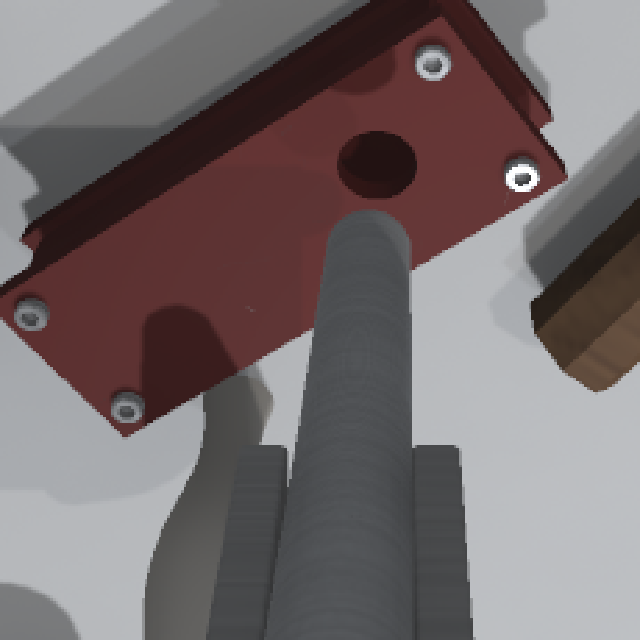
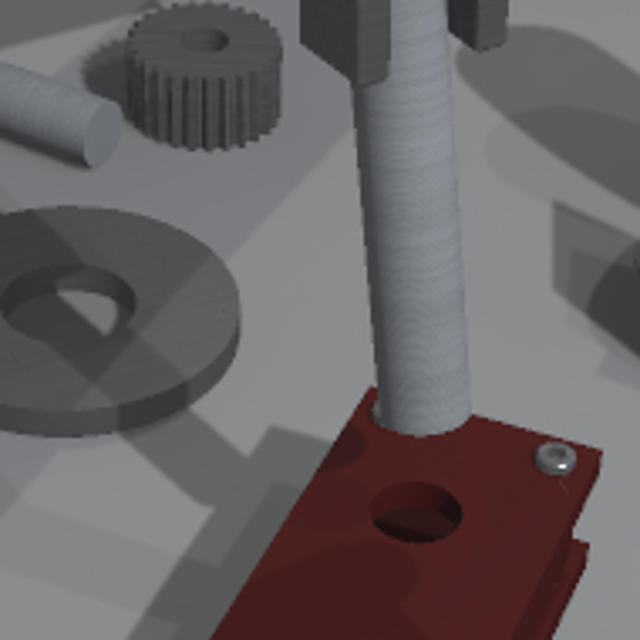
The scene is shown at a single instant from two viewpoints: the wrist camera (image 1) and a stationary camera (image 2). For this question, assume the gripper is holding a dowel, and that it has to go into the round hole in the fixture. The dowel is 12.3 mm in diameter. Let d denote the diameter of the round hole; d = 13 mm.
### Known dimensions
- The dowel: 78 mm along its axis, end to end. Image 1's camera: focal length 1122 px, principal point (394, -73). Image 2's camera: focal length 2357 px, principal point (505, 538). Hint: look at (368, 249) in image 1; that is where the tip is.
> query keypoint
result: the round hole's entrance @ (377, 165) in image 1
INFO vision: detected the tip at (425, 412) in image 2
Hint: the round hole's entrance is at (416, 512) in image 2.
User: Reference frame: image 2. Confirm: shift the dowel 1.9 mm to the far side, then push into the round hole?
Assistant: Not yet. Tilt the dowel's back end 7.4° right and 8.9° to the near side, pivoting on its tip. Then make that move, and guide it straight in.
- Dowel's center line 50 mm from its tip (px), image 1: (352, 471)
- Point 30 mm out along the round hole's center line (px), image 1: (373, 288)
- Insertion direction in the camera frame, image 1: [0.00, -0.36, 0.93]
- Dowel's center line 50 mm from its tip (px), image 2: (398, 54)
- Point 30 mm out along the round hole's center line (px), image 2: (429, 339)
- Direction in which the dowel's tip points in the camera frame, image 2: [0.05, 0.84, 0.54]
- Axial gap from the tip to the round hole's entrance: 19.4 mm
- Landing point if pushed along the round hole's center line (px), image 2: (416, 521)
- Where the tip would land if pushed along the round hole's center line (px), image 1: (371, 174)
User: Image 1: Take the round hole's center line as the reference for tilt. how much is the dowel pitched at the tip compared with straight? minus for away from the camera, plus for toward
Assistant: -11.5°
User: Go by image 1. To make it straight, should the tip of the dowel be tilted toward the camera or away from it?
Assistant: The tip should be tilted 11.5° toward the camera.
